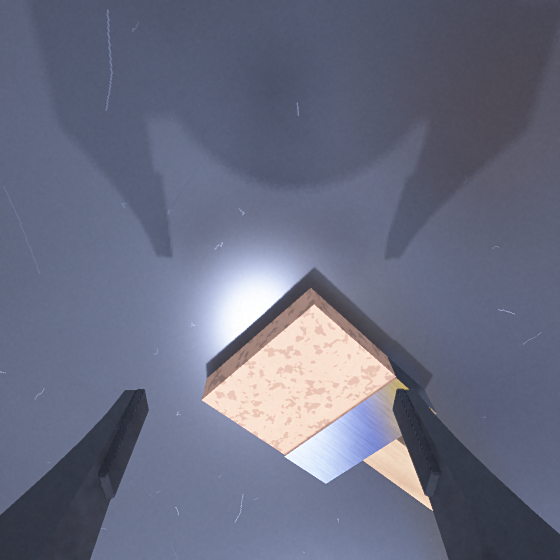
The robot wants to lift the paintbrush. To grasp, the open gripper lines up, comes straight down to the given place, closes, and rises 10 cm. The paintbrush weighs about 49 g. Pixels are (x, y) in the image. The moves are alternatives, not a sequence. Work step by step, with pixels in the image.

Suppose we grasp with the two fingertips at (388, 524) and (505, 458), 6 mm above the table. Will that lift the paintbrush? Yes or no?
Way in: clear.
The fingers overlap it by 6 mm from their tips.
Width at the pads: 17 mm
Once gripped, the pads press on it head-on.
Weight: about 49 g
Center of mass: (362, 428), 65 mm horizontally from the middle of where it's gripped
The pads can hold that.
Answer: Yes

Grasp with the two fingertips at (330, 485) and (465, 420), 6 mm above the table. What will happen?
Way in: clear.
The fingers overlap it by 6 mm from their tips.
Width at the pads: 18 mm
Once gripped, the pads press on it about 5° from head-on.
Weight: about 49 g
Center of mass: (362, 428), 24 mm horizontally from the middle of where it's gripped
The pads can hold that.
Answer: It's held firmly, and lifts cleanly.

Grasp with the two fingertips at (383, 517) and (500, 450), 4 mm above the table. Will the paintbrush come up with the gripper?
Way in: clear.
The fingers overlap it by 8 mm from their tips.
Width at the pads: 17 mm
Once gripped, the pads press on it head-on.
Weight: about 49 g
Center of mass: (362, 428), 60 mm horizontally from the middle of where it's gripped
The pads can hold that.
Answer: Yes
